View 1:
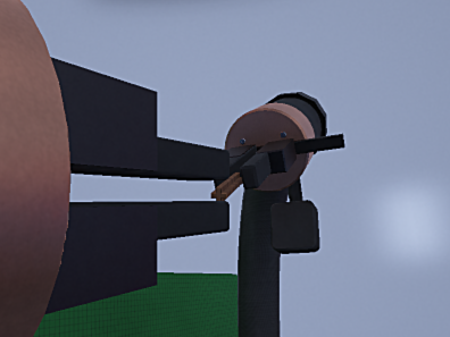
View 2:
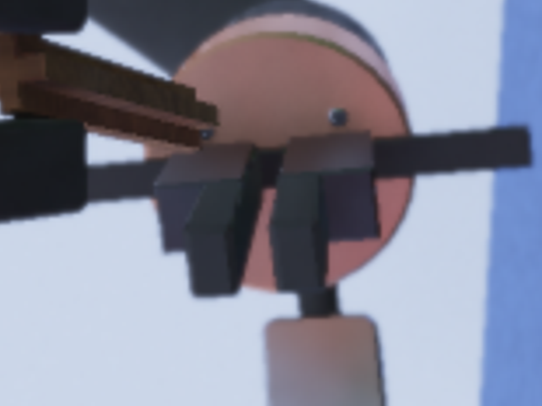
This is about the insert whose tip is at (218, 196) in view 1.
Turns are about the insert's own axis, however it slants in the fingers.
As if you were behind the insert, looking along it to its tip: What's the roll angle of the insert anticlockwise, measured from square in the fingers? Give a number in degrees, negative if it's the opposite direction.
9
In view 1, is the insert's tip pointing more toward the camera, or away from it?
Toward
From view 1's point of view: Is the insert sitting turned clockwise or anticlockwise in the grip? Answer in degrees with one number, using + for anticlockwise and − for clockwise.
-9
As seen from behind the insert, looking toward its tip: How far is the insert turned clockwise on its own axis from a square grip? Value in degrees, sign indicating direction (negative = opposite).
-9
